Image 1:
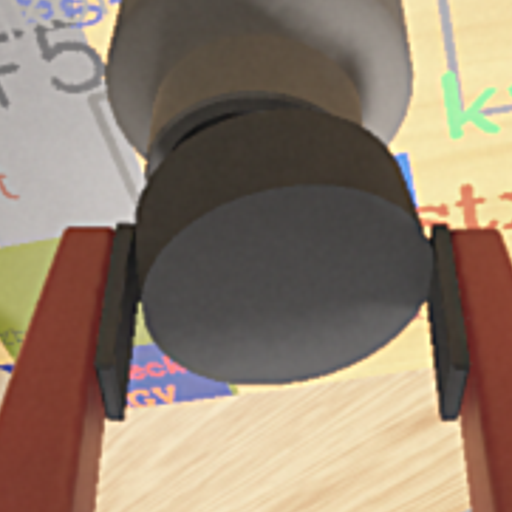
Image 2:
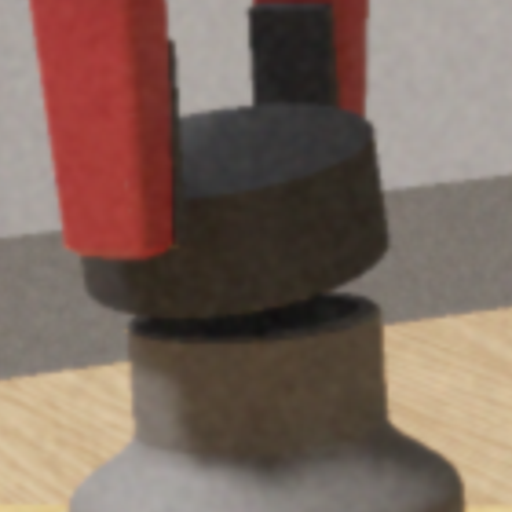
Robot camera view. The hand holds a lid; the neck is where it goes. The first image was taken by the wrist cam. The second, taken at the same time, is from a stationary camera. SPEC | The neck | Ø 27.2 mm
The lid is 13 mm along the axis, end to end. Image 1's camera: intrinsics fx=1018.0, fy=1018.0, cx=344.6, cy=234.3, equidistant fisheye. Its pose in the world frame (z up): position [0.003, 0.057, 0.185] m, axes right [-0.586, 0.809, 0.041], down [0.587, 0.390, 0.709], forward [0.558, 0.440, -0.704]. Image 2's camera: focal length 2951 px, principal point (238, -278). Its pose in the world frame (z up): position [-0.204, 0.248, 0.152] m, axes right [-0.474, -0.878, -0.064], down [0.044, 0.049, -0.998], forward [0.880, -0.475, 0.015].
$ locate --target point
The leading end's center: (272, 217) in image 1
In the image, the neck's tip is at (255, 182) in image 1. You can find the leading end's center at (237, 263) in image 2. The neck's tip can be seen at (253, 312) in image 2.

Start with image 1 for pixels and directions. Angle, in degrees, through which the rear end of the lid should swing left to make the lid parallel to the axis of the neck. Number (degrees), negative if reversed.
10

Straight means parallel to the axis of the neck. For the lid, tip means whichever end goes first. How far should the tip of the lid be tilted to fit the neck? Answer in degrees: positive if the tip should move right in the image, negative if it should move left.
+10°
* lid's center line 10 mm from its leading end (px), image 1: (286, 279)
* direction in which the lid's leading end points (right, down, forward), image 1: [-0.21, -0.70, 0.68]
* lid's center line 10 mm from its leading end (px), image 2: (223, 173)
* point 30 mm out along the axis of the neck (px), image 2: (235, 30)
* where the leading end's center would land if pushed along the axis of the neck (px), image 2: (240, 316)
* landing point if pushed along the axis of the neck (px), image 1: (272, 185)
